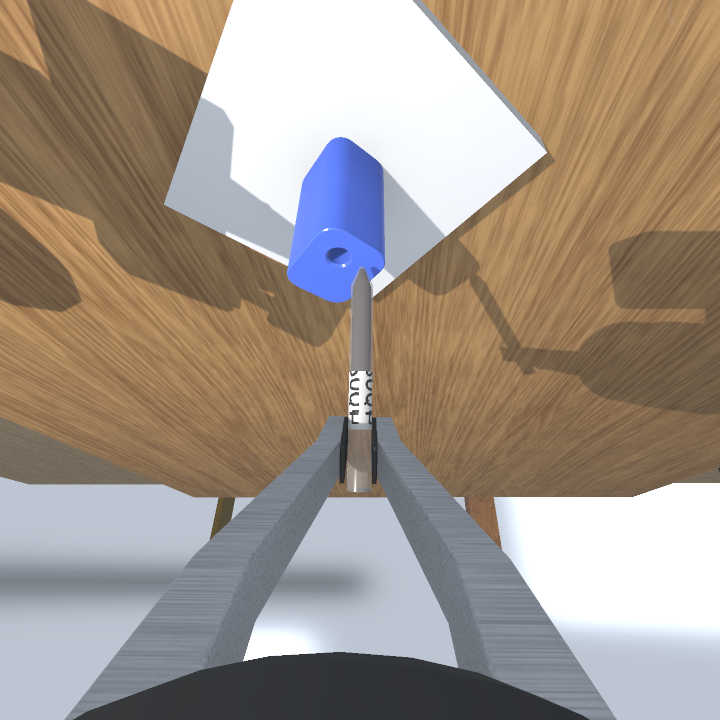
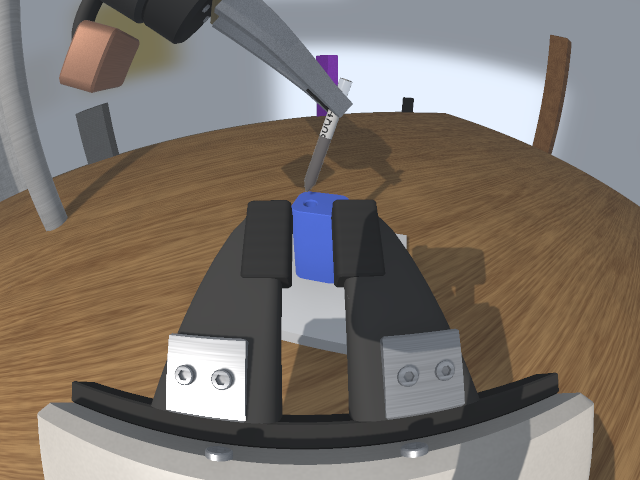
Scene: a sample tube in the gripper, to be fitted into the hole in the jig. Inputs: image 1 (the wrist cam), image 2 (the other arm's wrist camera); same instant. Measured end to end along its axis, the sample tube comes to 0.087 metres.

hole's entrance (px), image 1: (338,257)
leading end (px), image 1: (362,267)
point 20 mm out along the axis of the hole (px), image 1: (336,294)
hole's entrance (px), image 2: (310,203)
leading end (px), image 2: (306,191)
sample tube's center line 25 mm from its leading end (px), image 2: (317,160)
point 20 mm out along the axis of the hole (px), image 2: (310,178)
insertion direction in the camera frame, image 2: [0.00, 0.82, 0.57]
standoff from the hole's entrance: 5 mm
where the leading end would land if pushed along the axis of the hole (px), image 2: (306,197)
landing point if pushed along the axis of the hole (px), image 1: (362,259)

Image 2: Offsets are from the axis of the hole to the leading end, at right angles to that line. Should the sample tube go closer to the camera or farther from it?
Closer

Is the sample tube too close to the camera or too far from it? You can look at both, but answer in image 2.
Too far

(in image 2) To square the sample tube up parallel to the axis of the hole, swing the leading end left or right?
right

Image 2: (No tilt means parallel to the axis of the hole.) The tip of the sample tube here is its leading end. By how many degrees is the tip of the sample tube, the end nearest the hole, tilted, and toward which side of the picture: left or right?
19° to the left

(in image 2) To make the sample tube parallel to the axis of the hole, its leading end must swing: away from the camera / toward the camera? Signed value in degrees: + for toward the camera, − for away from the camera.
-7

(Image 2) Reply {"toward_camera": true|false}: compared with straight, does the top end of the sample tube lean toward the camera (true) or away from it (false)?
{"toward_camera": false}

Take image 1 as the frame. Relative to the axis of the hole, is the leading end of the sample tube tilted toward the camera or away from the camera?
toward

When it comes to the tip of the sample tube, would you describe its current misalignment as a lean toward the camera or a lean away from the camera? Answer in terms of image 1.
Toward
